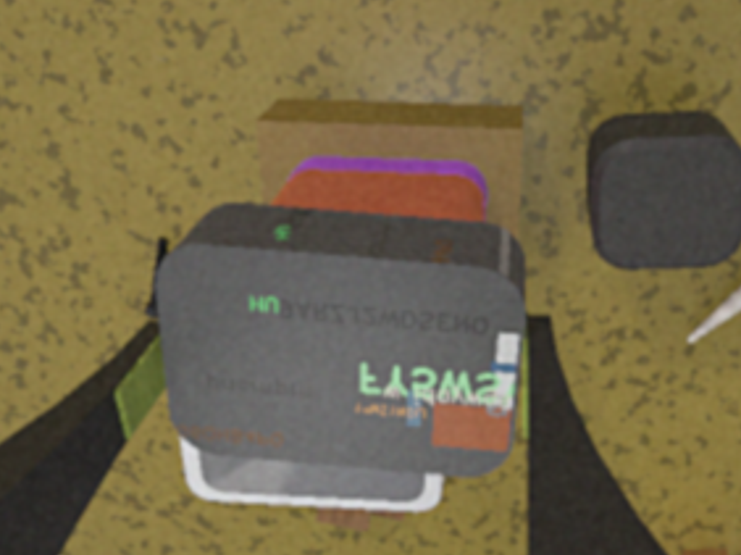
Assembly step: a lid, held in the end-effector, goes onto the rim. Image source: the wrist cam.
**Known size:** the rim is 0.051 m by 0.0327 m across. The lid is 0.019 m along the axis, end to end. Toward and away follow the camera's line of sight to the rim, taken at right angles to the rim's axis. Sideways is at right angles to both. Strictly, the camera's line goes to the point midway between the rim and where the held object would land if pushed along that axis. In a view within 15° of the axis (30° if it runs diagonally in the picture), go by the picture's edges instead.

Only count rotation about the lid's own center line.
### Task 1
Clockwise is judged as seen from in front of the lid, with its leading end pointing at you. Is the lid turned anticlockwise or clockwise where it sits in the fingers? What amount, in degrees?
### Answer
anticlockwise, 6.1°
